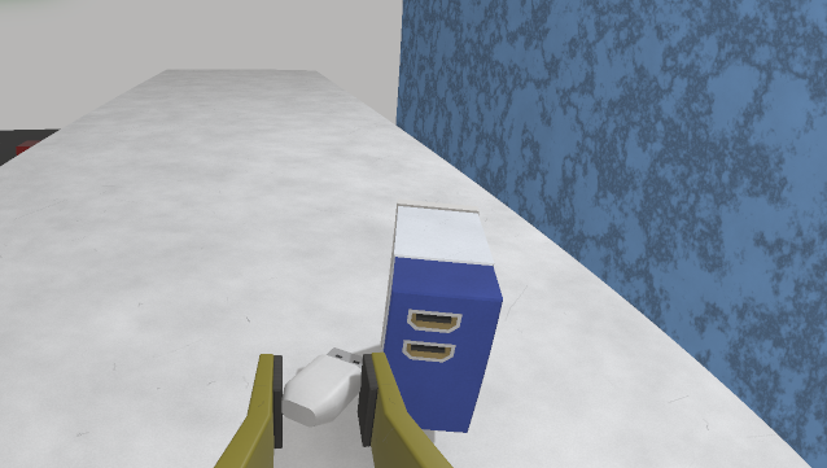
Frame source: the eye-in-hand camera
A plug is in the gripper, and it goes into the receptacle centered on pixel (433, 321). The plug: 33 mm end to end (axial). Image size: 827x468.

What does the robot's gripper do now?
Swing the plug's rear end 20° to the right and 3° away from the viewer, pivoting on its leading end. Shift the plug 24.3 mm to the right and 13.4 mm toward the viewer. Then slide it straight in.

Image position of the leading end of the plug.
(353, 359)

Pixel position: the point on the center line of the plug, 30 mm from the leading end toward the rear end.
(302, 408)

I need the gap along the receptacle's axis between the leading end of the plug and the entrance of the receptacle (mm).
4.5 mm

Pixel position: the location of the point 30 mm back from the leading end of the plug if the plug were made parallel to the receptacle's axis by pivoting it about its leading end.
(339, 421)

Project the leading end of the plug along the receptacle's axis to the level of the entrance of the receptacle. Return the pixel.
(355, 351)

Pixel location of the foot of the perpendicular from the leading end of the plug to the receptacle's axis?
(434, 329)

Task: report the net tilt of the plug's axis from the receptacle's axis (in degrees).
21°

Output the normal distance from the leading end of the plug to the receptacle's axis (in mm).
27.7 mm
